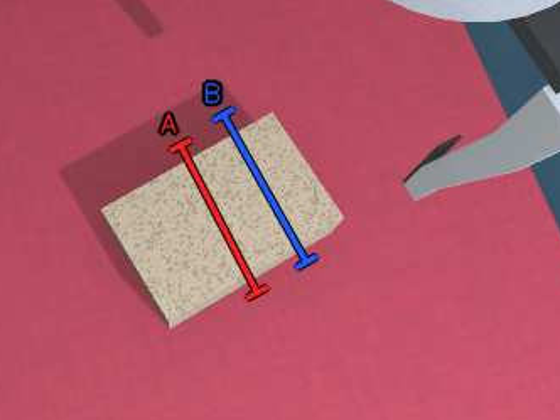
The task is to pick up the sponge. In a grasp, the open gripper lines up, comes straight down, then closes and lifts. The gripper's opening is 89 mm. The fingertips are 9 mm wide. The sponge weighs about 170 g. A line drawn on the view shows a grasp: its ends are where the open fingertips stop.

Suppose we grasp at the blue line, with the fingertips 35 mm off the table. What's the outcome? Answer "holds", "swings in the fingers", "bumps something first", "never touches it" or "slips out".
never touches it
